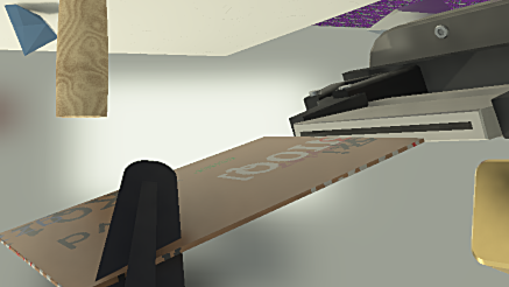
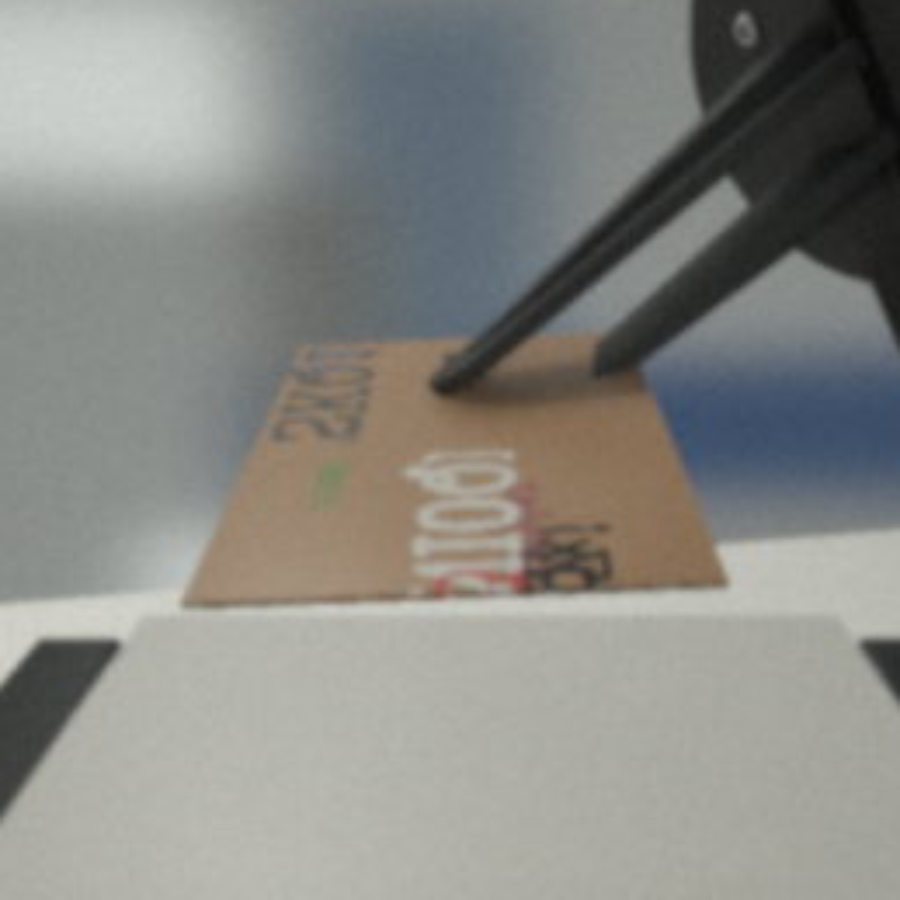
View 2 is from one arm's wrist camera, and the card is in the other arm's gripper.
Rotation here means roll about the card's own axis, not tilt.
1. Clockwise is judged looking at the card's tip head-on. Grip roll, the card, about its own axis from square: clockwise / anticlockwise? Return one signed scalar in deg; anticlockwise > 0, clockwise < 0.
-30
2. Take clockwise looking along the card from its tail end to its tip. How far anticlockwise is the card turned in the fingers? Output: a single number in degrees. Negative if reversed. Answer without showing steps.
+30
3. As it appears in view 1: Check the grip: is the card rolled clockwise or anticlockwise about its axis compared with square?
anticlockwise
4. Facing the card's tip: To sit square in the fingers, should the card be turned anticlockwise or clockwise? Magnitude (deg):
anticlockwise, 30 degrees
